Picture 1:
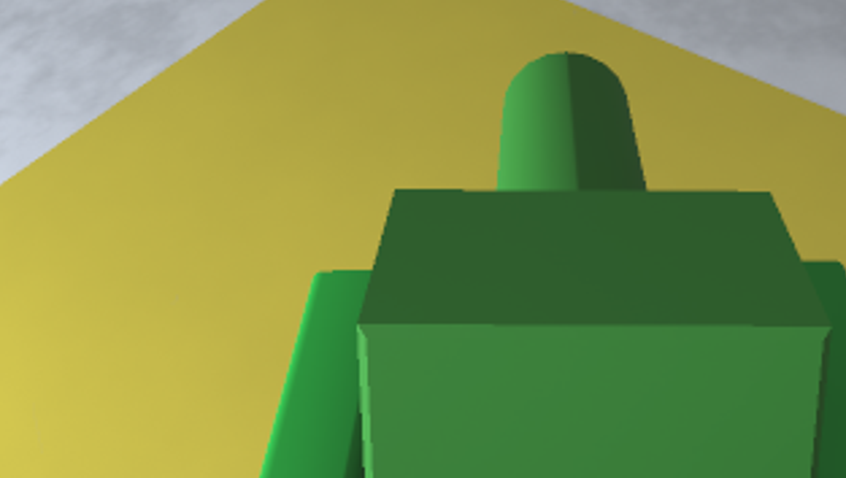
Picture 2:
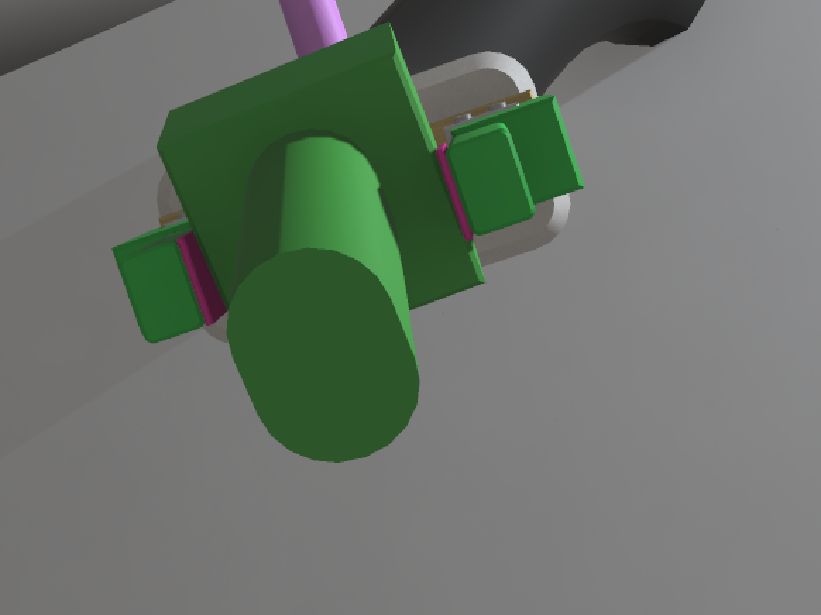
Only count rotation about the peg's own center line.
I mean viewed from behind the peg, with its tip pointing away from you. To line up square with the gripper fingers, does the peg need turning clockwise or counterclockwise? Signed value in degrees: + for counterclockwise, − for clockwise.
2

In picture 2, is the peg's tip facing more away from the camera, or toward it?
toward

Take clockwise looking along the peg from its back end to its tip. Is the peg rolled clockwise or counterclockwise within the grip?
clockwise
